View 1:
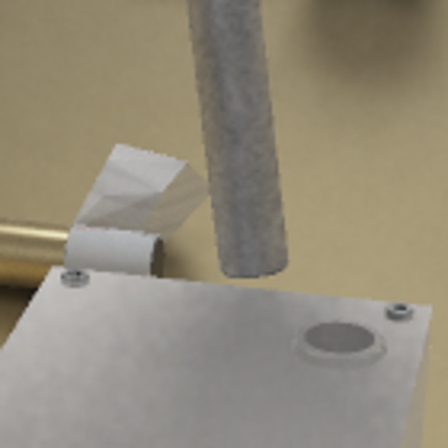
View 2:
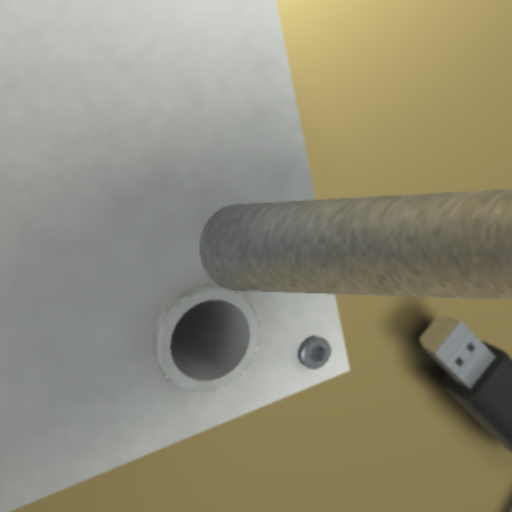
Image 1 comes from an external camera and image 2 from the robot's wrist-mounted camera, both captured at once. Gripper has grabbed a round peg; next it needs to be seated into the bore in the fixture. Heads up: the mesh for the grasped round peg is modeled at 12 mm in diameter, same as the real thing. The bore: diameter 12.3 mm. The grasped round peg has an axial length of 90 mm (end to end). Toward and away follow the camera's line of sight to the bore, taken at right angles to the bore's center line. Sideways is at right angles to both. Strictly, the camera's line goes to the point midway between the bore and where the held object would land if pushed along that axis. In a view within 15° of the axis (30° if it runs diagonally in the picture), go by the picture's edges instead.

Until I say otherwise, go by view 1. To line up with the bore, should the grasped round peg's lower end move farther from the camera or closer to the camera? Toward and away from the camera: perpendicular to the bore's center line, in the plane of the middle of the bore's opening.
Closer
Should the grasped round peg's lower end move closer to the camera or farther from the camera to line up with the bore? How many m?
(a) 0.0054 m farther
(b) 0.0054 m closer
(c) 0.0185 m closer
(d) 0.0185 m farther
b
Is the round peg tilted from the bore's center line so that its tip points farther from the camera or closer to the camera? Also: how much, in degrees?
11 deg closer
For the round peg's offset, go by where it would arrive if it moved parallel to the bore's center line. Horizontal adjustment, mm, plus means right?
15.0 mm
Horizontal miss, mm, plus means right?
-15.0 mm
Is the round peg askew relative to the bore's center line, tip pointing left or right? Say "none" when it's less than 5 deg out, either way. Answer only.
Right
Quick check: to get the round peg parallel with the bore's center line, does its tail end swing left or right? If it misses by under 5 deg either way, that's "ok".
Right
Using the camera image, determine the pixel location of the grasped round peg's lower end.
[255, 271]
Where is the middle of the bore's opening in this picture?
[339, 337]
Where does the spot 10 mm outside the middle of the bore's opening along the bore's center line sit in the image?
[342, 283]
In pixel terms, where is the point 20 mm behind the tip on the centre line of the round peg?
[241, 152]
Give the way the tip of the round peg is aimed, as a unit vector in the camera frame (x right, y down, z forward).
[0.10, 0.90, 0.43]
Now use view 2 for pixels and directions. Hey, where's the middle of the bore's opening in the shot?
[210, 340]
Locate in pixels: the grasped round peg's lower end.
[235, 247]
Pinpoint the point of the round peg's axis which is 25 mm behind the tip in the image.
[338, 246]
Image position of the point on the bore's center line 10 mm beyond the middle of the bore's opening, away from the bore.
[239, 359]
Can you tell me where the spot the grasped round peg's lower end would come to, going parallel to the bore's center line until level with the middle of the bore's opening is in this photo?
[209, 234]
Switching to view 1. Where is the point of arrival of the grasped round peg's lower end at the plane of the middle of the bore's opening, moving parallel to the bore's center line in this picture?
[253, 319]
